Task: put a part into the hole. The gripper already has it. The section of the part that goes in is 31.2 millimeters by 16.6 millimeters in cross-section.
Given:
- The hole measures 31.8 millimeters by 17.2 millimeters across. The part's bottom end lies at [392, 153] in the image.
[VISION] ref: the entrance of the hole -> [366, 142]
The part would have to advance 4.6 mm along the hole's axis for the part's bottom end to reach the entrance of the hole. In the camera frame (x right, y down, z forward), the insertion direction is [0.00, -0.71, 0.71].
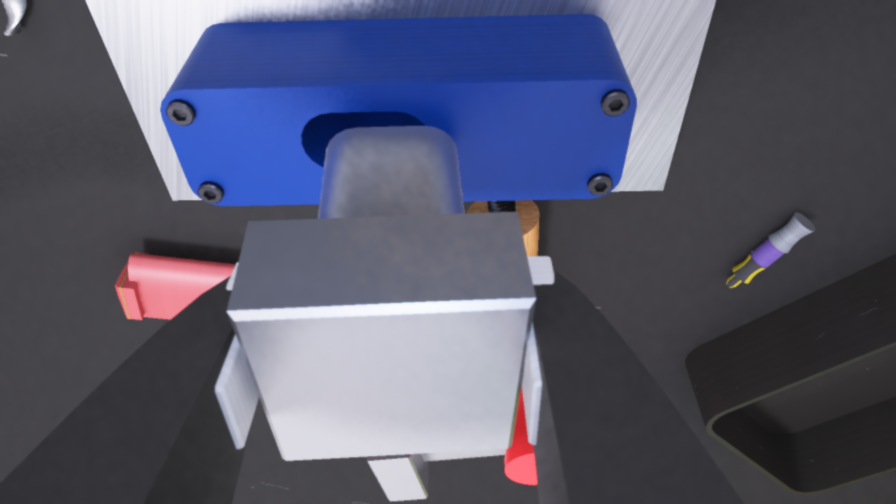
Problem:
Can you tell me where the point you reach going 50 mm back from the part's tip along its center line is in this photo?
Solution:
[391, 316]
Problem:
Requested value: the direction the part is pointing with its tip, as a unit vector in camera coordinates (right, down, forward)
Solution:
[-0.06, -0.71, 0.70]
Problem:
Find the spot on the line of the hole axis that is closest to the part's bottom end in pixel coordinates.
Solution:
[364, 153]
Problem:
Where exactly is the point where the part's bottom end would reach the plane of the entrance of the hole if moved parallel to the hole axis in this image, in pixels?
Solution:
[393, 141]
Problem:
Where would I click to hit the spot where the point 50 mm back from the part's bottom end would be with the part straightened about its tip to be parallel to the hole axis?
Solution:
[375, 315]
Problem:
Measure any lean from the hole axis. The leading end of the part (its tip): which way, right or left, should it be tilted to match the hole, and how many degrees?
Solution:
Right, 3°
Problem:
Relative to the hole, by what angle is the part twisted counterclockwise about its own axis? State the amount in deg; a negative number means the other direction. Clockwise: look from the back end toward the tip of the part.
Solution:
-2
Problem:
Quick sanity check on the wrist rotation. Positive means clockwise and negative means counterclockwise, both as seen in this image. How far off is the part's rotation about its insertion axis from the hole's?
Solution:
2°
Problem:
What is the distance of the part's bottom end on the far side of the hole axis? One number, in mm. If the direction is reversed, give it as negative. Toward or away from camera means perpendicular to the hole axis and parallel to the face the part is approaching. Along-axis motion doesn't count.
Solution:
-1
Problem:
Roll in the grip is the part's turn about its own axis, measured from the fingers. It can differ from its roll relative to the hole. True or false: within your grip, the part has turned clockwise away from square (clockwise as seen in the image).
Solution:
True
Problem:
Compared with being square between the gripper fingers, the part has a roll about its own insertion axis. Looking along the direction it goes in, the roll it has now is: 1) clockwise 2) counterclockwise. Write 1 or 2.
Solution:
1
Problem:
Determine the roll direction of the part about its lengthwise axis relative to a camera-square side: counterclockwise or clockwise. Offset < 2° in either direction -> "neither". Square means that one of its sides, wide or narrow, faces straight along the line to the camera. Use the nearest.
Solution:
Counterclockwise
